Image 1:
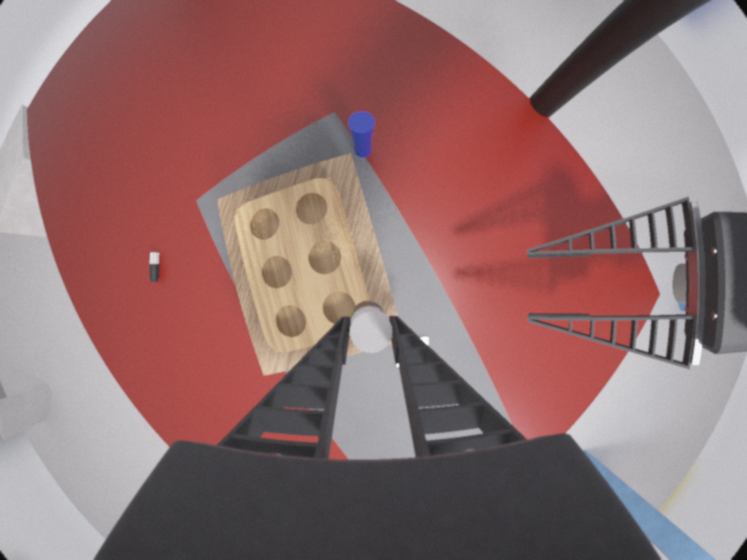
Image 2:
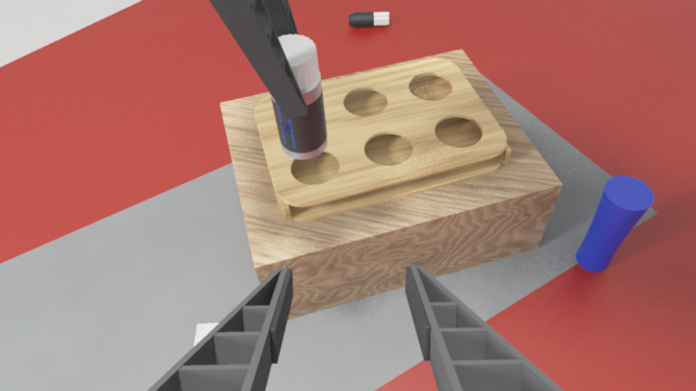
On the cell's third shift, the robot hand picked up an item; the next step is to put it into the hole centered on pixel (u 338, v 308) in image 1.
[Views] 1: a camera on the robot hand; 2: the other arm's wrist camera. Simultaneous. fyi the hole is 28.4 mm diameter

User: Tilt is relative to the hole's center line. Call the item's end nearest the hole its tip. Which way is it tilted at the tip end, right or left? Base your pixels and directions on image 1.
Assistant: left

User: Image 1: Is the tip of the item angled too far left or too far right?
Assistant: Too far left

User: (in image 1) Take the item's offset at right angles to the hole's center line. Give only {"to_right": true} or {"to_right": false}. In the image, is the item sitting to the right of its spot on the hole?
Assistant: {"to_right": true}
